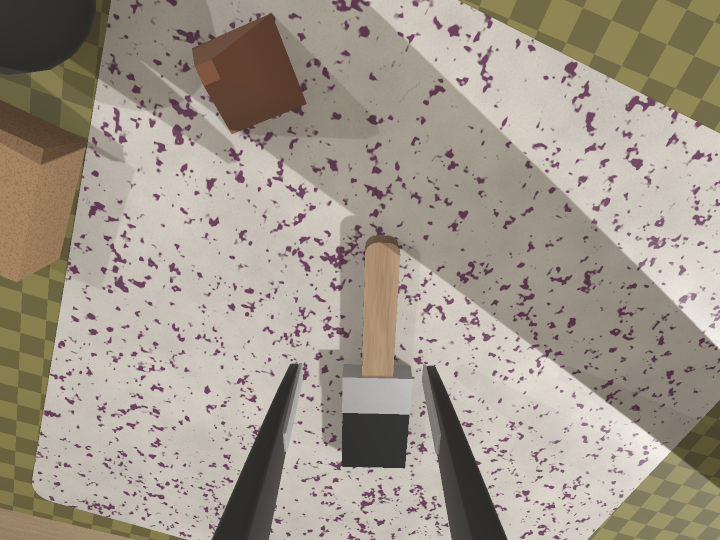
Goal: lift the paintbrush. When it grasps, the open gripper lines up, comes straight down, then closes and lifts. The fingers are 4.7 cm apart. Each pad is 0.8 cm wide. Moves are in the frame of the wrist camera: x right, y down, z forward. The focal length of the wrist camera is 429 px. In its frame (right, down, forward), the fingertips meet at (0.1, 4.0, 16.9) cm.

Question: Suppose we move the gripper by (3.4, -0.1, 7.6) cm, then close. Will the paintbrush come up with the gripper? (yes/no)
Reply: no
